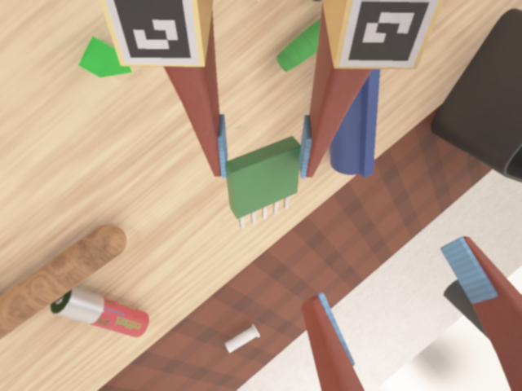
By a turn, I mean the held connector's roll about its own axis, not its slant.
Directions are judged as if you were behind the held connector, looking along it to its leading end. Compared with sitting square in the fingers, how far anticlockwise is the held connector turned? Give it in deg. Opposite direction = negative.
+28
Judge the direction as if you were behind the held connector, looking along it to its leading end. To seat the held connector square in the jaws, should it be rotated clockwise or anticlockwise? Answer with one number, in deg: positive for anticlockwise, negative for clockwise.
-28
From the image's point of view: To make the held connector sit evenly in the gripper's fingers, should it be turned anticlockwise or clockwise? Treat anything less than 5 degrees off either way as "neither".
clockwise
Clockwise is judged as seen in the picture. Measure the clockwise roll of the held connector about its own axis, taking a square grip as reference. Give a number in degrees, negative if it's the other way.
-28
